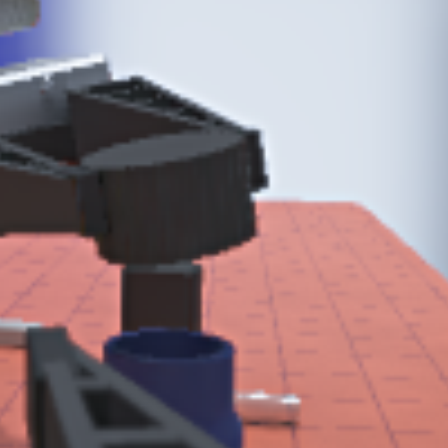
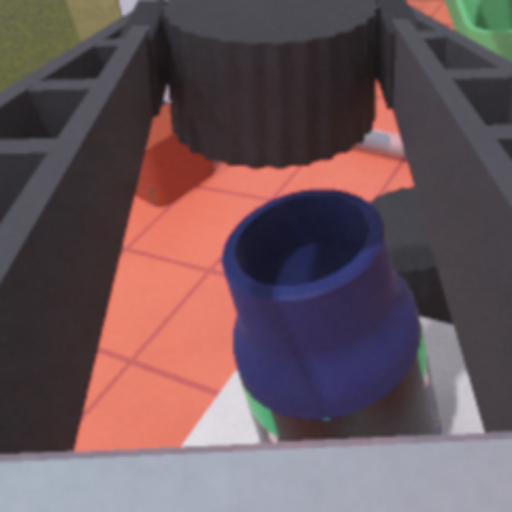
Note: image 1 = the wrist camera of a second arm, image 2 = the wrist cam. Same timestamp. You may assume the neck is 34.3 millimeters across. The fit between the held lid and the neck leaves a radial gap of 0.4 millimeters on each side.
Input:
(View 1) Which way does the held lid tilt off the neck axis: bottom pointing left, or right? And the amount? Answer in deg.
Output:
Right, 10°
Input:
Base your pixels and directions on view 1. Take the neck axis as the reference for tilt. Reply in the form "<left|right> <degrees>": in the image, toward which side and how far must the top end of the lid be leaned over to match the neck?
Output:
right 10
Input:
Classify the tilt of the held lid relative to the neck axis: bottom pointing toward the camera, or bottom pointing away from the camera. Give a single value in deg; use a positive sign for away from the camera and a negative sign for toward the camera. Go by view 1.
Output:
6
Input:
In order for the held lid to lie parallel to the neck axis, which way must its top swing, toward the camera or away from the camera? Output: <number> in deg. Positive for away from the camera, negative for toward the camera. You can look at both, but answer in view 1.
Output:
6
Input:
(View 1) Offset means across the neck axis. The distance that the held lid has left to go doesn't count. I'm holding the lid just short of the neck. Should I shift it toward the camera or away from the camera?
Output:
I should shift it away from the camera.
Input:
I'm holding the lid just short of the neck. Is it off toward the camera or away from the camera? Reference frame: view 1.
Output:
It's off toward the camera.
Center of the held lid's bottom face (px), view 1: (177, 241)
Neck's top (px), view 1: (169, 344)
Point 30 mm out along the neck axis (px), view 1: (172, 227)
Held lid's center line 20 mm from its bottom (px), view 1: (164, 161)
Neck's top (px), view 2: (301, 236)
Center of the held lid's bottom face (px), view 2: (273, 114)
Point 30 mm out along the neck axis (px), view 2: (268, 110)
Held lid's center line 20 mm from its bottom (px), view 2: (271, 20)
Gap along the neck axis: 27.0 mm
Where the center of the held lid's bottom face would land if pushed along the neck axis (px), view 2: (302, 225)
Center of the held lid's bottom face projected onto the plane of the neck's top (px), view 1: (175, 347)
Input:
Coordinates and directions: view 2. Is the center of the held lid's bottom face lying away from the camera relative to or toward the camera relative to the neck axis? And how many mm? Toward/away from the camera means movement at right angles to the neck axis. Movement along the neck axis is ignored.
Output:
Away, 3.5 mm
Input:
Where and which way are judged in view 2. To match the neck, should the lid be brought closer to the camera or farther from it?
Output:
Closer
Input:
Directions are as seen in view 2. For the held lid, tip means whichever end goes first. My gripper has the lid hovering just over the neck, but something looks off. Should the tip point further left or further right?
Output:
Further right.
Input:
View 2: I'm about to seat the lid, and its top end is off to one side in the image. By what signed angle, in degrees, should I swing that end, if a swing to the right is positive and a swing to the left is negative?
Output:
-12°
